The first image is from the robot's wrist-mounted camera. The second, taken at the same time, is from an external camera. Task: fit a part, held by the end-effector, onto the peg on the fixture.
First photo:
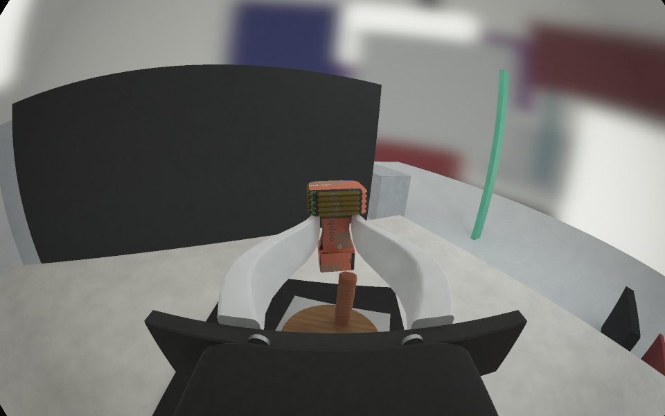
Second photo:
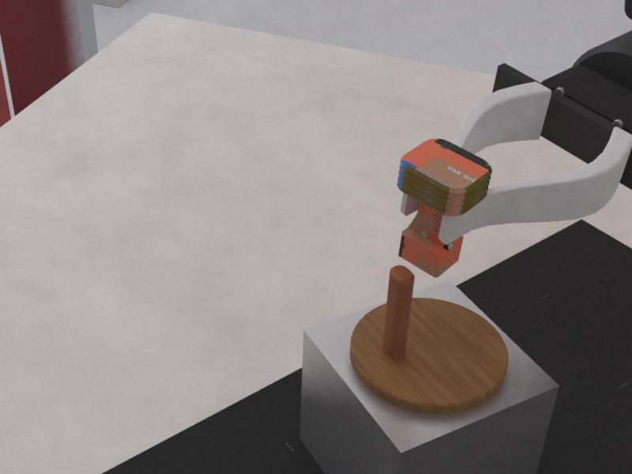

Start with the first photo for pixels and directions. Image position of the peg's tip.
(348, 274)
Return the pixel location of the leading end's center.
(335, 264)
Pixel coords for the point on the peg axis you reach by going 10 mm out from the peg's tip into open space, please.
(349, 262)
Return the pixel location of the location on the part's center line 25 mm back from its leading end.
(335, 229)
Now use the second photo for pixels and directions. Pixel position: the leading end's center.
(428, 257)
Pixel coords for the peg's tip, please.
(402, 272)
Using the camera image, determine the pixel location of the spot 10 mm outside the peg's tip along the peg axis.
(404, 254)
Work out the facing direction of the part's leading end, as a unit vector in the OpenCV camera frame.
[-0.07, 0.76, 0.65]
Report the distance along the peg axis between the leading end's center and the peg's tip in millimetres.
11.7 mm
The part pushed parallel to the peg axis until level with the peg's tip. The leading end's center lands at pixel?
(425, 278)
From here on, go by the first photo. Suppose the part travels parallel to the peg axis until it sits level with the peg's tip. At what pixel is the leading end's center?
(334, 278)
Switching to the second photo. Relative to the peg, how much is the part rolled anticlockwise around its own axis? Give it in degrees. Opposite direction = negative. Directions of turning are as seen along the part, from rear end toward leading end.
20.0
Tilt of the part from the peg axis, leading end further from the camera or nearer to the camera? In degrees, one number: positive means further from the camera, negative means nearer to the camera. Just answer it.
3.8
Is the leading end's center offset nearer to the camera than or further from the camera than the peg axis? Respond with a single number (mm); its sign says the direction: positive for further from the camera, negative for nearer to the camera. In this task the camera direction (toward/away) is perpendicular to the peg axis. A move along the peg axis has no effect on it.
-2.4
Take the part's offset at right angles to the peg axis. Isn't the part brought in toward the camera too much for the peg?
Yes
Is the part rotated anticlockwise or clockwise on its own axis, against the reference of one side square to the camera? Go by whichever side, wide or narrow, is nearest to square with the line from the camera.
clockwise
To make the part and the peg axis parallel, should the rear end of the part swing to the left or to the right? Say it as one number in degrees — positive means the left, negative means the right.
2.6
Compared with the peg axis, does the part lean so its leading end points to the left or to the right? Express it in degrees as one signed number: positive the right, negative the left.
-2.6
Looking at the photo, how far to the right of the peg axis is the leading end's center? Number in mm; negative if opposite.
10.7
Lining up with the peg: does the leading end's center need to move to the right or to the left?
left
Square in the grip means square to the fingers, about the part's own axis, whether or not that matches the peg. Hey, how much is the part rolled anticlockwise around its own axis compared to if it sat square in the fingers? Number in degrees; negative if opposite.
7.9
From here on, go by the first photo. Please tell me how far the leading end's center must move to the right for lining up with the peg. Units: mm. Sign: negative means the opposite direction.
9.3
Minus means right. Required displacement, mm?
-9.3 mm
